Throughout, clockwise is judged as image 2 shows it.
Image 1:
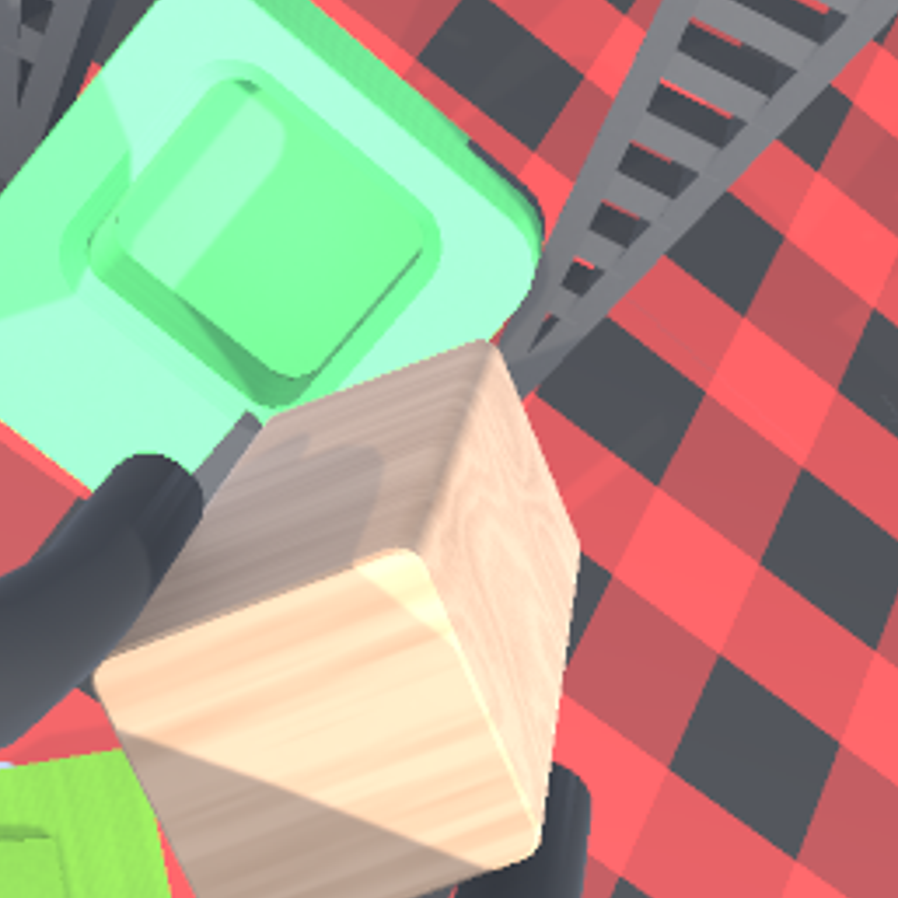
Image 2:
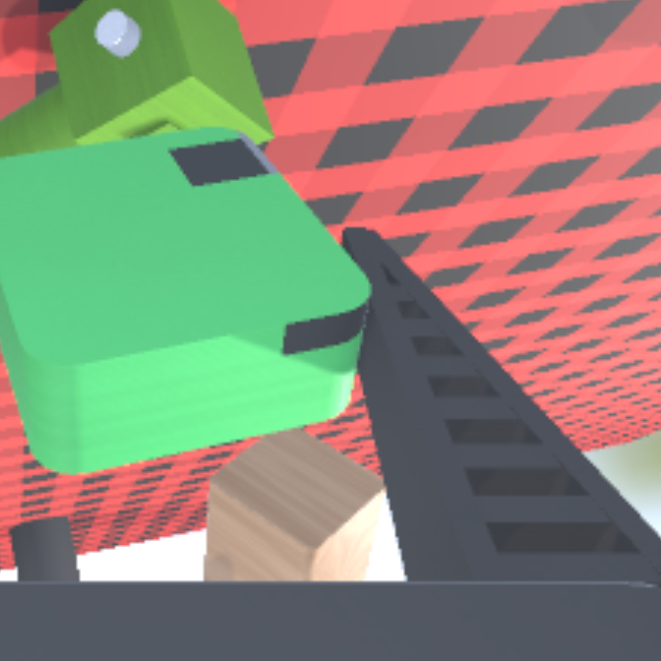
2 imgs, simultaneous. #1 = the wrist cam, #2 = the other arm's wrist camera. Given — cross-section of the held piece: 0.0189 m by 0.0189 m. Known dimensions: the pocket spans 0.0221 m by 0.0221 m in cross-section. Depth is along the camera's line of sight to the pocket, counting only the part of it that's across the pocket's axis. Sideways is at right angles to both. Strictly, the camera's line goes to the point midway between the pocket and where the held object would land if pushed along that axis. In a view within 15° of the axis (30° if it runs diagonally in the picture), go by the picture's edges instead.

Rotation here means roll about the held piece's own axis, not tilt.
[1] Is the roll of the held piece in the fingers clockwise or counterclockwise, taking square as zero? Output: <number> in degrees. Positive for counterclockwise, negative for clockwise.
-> 28
